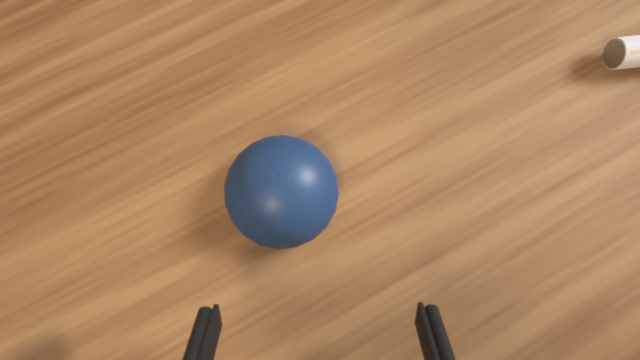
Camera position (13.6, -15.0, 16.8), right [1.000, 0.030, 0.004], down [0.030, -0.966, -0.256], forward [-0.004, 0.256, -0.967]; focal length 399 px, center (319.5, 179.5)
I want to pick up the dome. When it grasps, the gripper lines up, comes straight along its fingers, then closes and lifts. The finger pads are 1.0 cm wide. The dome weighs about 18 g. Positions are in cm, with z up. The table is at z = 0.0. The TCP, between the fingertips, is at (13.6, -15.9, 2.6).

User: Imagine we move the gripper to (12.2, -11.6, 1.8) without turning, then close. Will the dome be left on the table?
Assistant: Yes

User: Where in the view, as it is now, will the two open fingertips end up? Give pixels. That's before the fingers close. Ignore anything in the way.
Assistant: (199, 193) and (370, 192)

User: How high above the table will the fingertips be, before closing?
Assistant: 1.8 cm

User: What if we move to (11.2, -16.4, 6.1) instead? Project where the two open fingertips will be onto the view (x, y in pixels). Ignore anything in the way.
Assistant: (90, 342) and (354, 339)

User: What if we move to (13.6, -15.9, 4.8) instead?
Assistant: (203, 319) and (433, 316)

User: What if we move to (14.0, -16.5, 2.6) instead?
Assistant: (229, 333) and (427, 331)
